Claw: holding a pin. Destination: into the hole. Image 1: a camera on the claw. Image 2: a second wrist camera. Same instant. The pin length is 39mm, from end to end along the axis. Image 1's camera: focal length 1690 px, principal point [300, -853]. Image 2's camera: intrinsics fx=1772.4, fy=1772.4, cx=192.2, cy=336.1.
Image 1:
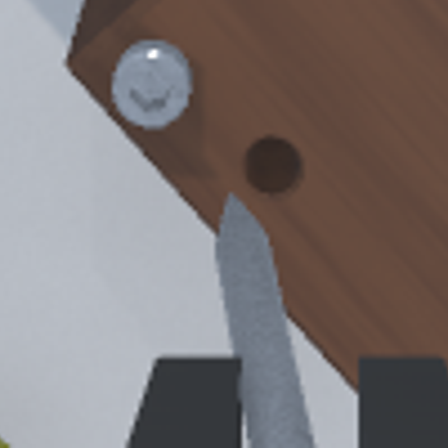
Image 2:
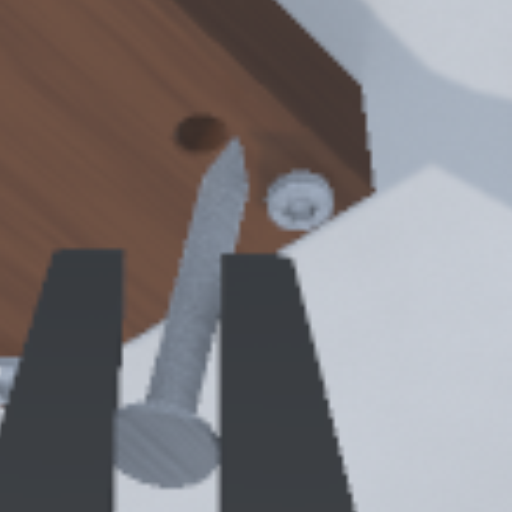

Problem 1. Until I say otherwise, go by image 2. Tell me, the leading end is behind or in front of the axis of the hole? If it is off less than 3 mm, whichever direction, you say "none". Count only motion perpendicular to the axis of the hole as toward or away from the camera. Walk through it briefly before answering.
Image 2: leading end at [236, 140], hole at [201, 137]
Image 1: leading end at [231, 197], hole at [271, 168]
Let g be the gap along the axis, d the offset away from image 2's camera, and s the offset to the right in image 2
s ≈ 3.3 mm
In image 2 it looks 0.3 mm out along the axis: 0.65 g + 0.76 d - 0.01 s = 0.3
In image 1 it looks 2.3 mm out along the axis: 0.52 g - 0.85 d + 0.11 s = 2.3
Solving: g = 1.9 mm, d = -1.1 mm
=> none

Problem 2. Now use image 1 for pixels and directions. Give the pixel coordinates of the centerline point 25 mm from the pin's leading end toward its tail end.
[276, 418]

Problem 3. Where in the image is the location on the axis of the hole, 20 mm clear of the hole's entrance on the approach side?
[259, 335]

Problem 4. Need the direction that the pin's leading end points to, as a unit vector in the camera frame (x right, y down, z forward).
[-0.16, 0.00, 0.99]

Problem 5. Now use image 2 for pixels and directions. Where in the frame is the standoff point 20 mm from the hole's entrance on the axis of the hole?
[205, 283]

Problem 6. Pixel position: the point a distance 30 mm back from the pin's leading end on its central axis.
[180, 368]

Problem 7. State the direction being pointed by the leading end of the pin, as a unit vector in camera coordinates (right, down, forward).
[0.17, -0.72, 0.67]

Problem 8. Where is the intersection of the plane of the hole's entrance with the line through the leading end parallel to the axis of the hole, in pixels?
[235, 127]

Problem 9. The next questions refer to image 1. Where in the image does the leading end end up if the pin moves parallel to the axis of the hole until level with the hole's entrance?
[233, 183]

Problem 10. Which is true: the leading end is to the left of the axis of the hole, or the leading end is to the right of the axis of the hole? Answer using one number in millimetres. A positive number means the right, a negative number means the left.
-3.1
